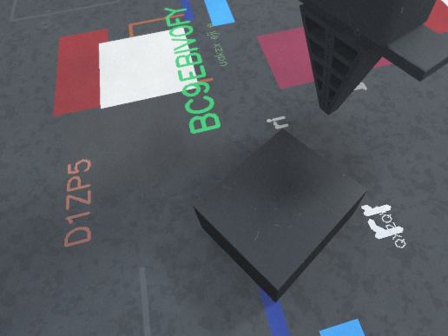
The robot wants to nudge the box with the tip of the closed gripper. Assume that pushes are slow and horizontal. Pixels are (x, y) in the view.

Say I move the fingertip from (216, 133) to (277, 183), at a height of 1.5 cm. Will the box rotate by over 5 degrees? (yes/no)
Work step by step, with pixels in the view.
In the view, it goes mostly right.
The center of mass is at (279, 210).
The push's line passes above the center of mass.
Pushing right, above the center of mass, turns it clockwise.
Answer: yes
